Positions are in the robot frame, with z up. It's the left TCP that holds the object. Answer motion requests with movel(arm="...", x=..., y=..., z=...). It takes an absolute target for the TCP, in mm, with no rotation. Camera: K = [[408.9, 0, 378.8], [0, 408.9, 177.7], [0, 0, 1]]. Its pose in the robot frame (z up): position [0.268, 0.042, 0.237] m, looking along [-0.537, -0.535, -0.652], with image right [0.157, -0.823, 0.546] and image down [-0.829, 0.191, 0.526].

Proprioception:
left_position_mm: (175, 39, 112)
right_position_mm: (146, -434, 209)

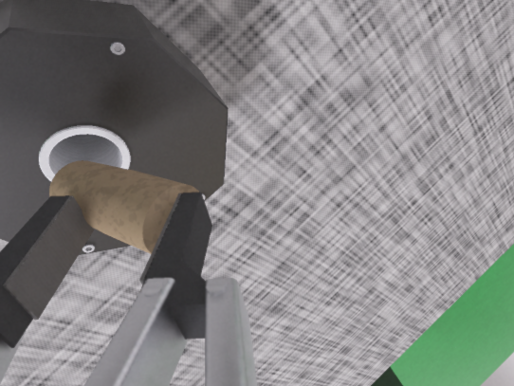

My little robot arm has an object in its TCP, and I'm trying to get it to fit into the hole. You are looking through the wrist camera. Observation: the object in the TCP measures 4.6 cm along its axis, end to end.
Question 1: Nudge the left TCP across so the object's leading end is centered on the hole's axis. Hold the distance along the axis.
movel(arm="left", x=174, y=36, z=112)
